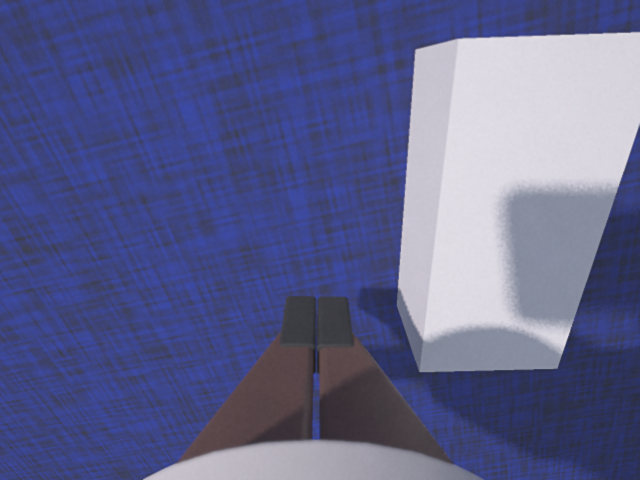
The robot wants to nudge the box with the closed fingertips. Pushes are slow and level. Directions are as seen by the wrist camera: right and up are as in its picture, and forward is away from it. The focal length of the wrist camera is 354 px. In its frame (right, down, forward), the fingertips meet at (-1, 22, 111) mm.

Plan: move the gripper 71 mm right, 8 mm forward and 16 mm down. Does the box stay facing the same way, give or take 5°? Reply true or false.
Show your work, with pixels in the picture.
The push goes from (316, 309) to (529, 354).
In the picture, it goes mostly right.
The center of mass is at (488, 213). Projected to the push's height, it's at (510, 231).
The push's line passes below the center of mass.
Pushing right, below the center of mass, turns it counterclockwise.
Answer: false

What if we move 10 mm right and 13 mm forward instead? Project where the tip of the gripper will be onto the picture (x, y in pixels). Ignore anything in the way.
(344, 302)

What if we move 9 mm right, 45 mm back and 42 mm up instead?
(365, 130)

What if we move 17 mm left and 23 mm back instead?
(249, 327)

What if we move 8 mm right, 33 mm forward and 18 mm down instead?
(336, 337)

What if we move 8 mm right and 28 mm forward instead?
(338, 295)

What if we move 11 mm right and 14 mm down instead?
(353, 355)
